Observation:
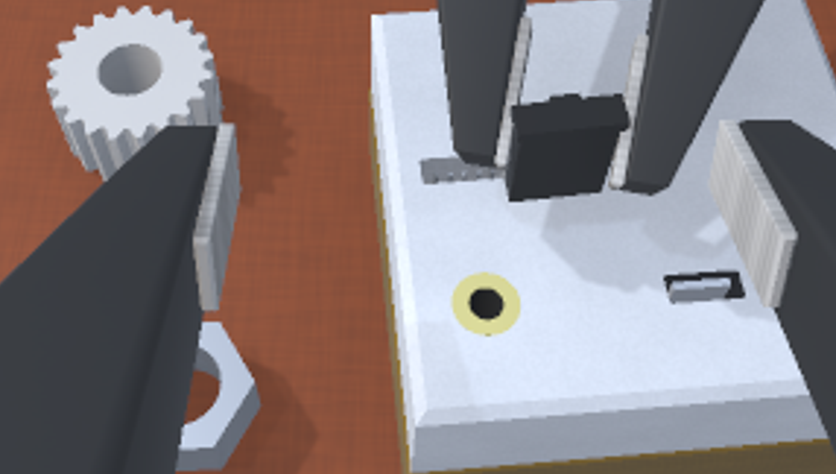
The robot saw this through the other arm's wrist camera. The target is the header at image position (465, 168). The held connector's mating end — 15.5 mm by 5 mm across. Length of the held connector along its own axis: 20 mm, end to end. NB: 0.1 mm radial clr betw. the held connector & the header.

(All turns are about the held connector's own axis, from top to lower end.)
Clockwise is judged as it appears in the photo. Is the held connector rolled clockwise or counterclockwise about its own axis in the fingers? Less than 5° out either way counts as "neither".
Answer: Counterclockwise
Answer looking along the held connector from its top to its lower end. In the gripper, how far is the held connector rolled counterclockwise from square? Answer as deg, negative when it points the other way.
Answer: 20.5
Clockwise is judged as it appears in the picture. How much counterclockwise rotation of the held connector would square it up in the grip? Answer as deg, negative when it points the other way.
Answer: -20.5
